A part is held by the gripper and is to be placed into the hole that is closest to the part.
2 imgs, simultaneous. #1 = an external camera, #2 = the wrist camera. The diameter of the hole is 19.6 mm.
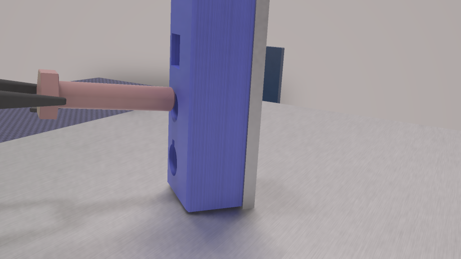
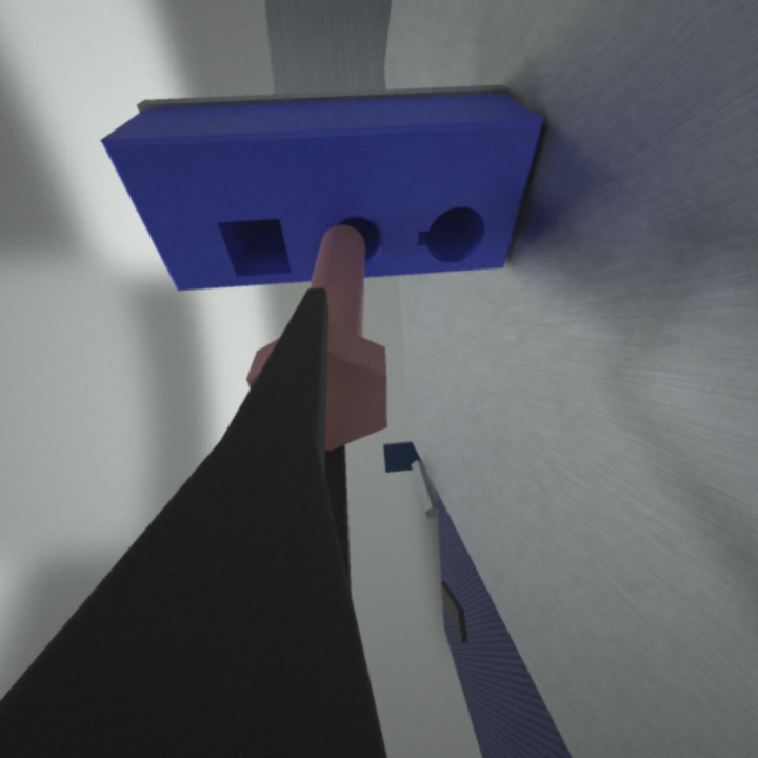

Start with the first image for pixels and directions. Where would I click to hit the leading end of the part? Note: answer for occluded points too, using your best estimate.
[171, 99]

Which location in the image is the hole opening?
[174, 107]

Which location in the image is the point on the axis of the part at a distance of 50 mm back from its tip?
[102, 96]

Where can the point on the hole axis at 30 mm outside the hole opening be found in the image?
[133, 108]

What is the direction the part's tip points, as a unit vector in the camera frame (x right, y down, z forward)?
[0.88, 0.01, 0.47]

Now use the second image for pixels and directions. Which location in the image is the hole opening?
[357, 242]

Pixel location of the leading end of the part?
[343, 246]

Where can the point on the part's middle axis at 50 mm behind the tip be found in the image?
[334, 310]

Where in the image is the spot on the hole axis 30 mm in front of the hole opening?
[362, 283]

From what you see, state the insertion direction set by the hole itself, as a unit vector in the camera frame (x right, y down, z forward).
[-0.10, -0.74, 0.66]

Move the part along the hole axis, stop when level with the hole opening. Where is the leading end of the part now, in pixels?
[343, 243]

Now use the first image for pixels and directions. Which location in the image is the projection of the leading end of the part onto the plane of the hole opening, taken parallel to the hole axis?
[174, 99]

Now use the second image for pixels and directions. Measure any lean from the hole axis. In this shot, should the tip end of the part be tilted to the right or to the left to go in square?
It should be tilted to the left.

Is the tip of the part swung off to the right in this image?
Yes.

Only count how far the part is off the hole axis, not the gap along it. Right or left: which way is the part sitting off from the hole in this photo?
left

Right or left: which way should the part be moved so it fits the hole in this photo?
right

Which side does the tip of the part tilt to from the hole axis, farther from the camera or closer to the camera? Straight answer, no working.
Farther

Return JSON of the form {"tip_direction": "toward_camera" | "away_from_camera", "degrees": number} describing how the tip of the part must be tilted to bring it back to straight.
{"tip_direction": "toward_camera", "degrees": 6}
